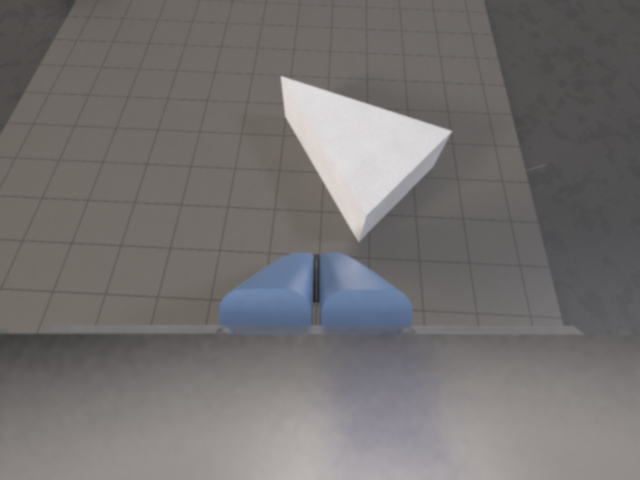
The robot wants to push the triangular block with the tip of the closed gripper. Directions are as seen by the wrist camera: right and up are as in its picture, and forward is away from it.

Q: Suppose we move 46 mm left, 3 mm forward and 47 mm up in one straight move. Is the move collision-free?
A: Yes.

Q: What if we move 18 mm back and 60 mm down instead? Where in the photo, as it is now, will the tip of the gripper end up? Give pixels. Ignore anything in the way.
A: (315, 451)
